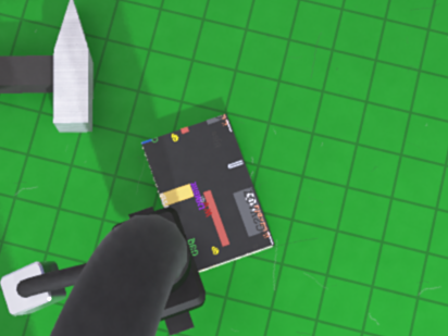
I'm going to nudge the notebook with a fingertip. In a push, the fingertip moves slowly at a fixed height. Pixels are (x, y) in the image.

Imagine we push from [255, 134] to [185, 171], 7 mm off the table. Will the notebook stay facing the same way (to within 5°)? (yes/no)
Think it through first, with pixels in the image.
In the image, it goes mostly left.
The center of mass is at [207, 194].
The push's line passes above the center of mass.
Pushing left, above the center of mass, turns it counterclockwise.
Answer: no
